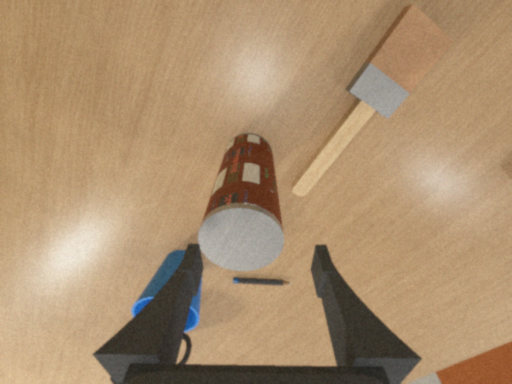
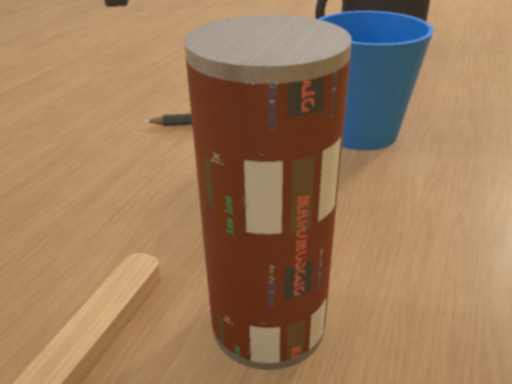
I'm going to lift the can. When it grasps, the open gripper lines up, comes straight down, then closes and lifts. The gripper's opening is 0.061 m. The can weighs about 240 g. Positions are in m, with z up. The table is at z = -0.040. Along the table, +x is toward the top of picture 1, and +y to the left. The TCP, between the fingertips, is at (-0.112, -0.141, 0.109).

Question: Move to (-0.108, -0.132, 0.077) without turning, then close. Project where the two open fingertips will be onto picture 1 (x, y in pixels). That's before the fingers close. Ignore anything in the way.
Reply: (197, 214) and (289, 215)

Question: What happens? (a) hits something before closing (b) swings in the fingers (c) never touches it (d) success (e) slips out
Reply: d

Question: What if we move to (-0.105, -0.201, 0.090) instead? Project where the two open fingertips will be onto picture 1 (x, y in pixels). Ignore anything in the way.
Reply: (305, 225) and (406, 226)

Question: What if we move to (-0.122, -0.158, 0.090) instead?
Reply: (236, 245) and (330, 246)

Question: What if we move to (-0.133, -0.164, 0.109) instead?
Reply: (244, 281) and (345, 282)

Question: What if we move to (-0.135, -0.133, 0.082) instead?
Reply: (203, 250) and (289, 250)
